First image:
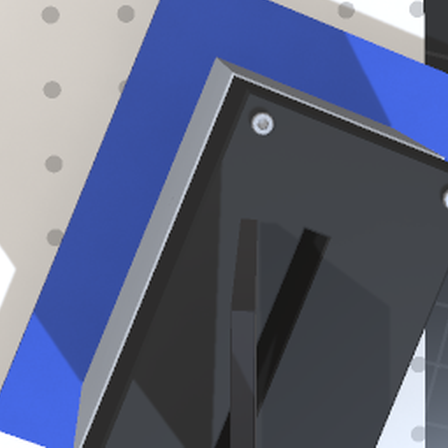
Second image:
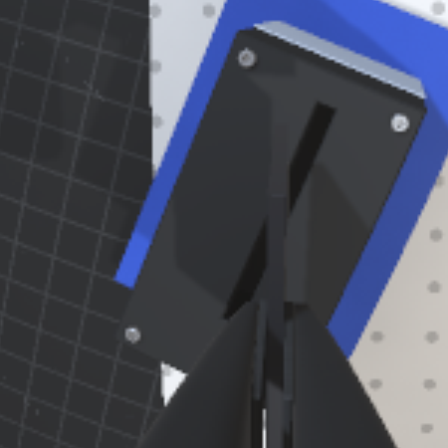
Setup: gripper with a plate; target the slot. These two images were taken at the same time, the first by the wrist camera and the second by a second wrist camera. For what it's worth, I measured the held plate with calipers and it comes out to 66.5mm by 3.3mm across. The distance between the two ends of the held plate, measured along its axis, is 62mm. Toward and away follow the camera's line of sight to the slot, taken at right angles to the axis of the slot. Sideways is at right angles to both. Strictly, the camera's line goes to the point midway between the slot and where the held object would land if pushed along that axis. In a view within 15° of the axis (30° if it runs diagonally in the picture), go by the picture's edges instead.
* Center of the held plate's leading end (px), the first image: x=248, y=387
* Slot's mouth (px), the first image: x=254, y=384
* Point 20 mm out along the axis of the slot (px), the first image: x=267, y=427
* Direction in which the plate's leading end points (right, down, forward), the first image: [0.03, -0.01, 1.00]
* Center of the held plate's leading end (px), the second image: x=280, y=248
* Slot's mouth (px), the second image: x=277, y=220
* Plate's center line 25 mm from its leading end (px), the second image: x=279, y=286
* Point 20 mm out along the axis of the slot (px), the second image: x=265, y=242
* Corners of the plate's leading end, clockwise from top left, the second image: x=275, y=123, x=288, y=123, x=285, y=359, x=273, y=359
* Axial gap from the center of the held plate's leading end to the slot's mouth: 11.5 mm
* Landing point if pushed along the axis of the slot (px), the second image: x=286, y=235
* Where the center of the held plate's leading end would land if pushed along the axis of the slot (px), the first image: x=241, y=364
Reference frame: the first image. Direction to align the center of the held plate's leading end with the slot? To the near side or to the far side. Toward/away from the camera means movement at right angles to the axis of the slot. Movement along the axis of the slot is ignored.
Far side
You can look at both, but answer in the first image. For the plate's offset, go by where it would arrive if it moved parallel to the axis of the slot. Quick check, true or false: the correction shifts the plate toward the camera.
False
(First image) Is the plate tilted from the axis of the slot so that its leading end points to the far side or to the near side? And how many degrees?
4° to the far side
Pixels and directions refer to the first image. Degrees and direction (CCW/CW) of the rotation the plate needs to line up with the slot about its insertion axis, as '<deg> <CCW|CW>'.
22 CW
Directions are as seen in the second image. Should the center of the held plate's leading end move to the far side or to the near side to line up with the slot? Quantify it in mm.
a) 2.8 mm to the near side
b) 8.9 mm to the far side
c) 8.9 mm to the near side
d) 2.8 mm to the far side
a
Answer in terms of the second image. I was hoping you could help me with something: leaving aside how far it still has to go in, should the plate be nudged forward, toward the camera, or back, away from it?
forward
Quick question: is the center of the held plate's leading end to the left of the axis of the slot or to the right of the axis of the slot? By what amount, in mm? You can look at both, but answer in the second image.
4.2 mm right
